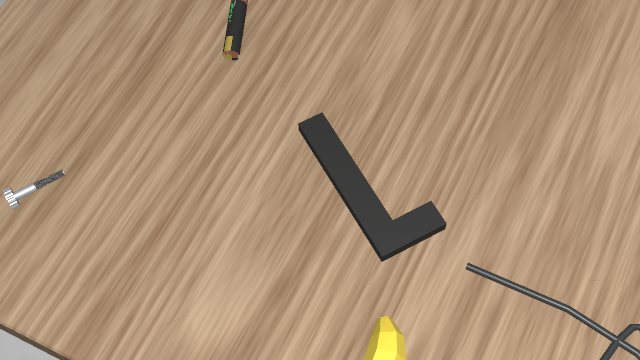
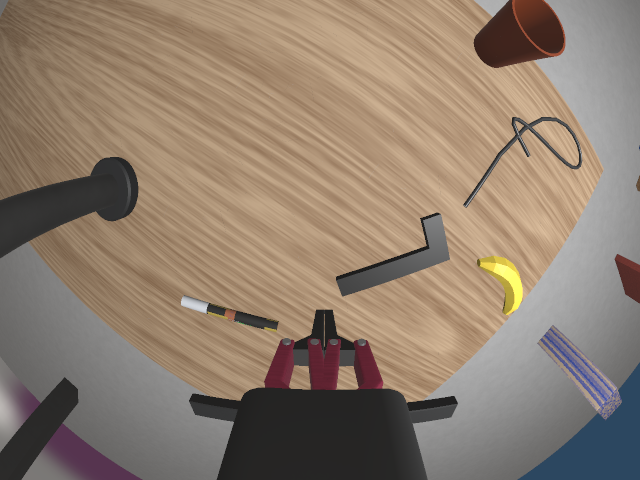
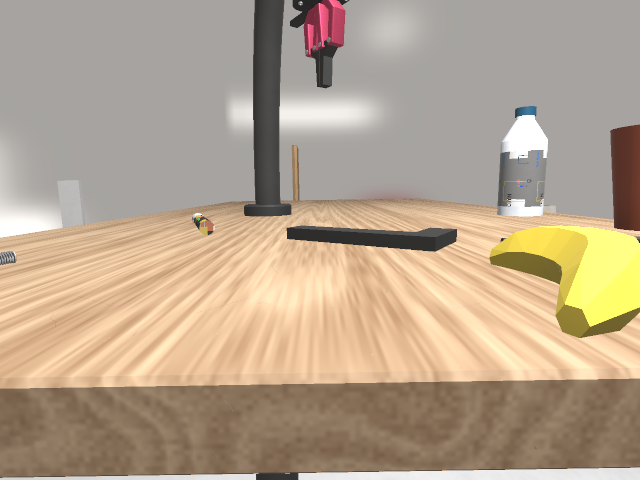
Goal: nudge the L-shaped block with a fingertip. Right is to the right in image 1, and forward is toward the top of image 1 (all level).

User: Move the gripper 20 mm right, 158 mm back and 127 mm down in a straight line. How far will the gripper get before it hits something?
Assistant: All the way
